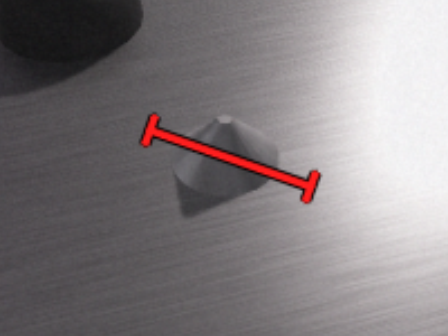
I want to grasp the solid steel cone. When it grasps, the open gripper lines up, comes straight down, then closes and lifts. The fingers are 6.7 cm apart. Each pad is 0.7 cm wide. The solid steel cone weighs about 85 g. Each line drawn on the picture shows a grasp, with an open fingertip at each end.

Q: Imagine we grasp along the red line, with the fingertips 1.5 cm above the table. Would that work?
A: No
